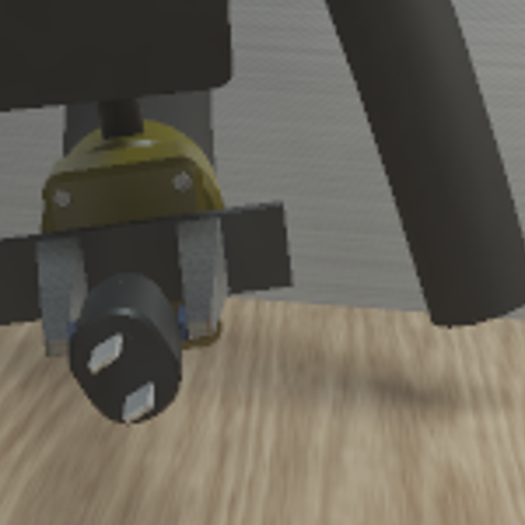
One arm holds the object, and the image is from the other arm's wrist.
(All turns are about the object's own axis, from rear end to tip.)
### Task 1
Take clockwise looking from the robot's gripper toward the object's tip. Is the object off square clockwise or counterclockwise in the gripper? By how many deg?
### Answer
Clockwise, 25°
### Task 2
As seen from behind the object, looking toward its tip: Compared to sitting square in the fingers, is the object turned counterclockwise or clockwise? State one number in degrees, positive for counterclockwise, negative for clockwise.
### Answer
-25
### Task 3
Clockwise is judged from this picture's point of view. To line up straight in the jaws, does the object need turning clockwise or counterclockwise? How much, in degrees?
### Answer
Clockwise, 25°
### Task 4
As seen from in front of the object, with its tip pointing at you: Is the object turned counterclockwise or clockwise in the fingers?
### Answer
Counterclockwise
